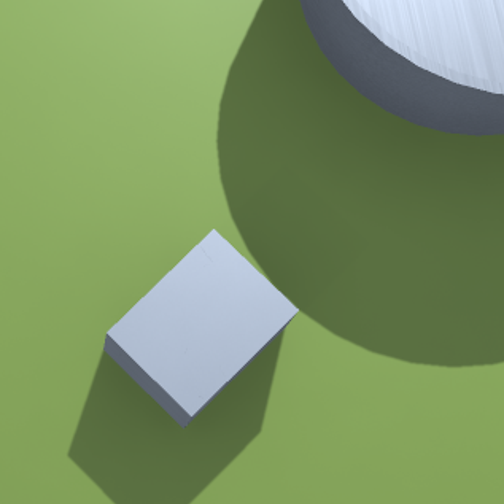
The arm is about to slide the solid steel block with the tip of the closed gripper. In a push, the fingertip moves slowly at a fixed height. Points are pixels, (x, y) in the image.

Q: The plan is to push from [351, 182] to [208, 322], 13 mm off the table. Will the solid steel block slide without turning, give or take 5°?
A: Yes
